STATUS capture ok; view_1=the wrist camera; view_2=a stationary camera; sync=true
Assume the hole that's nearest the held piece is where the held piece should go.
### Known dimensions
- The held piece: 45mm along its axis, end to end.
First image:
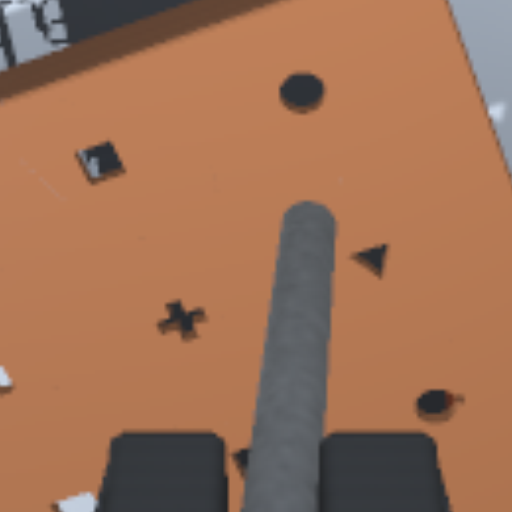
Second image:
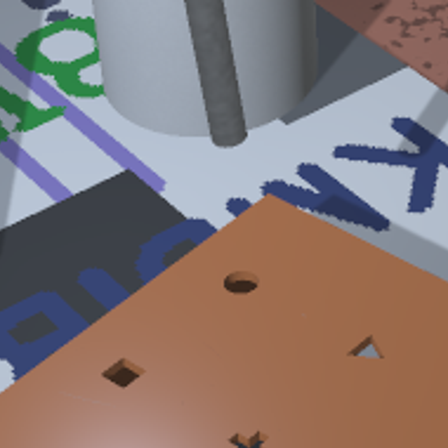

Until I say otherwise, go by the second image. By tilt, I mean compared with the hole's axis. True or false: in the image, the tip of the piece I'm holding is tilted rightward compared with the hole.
True
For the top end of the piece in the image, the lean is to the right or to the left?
left
